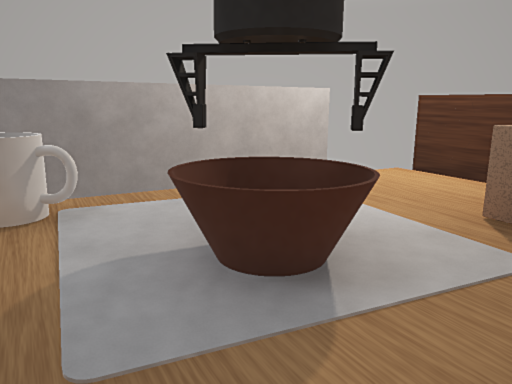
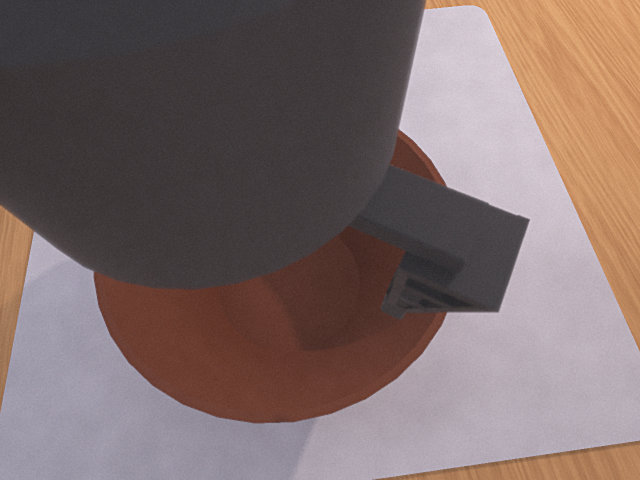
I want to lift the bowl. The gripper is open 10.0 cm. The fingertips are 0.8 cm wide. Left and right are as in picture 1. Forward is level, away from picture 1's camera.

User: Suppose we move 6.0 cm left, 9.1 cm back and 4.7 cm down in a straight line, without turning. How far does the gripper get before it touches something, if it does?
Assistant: All the way
